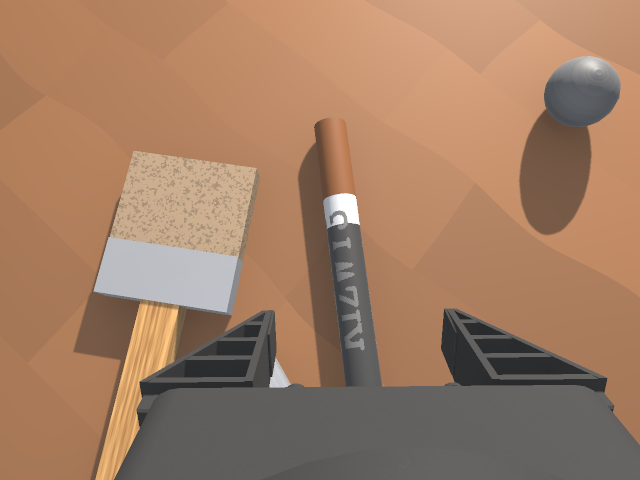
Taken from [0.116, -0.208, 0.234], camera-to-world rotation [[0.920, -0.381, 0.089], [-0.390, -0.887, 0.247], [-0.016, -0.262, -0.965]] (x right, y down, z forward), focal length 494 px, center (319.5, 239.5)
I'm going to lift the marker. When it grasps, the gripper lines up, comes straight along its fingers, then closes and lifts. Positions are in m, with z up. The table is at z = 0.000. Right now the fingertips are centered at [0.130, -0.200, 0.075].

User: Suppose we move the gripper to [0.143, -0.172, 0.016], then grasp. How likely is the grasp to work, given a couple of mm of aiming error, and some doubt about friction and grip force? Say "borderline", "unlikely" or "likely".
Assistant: borderline

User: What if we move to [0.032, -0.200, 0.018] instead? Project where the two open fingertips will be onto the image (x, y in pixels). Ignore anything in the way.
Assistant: [67, 437] and [196, 436]

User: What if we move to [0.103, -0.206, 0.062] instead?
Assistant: [212, 383] and [369, 382]

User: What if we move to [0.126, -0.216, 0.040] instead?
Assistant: [290, 382] and [430, 380]

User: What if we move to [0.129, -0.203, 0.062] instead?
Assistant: [280, 342] and [435, 341]

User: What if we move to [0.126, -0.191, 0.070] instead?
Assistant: [256, 313] and [416, 311]

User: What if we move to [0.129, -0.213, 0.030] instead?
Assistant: [296, 373] and [429, 372]

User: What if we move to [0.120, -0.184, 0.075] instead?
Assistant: [227, 297] and [390, 296]
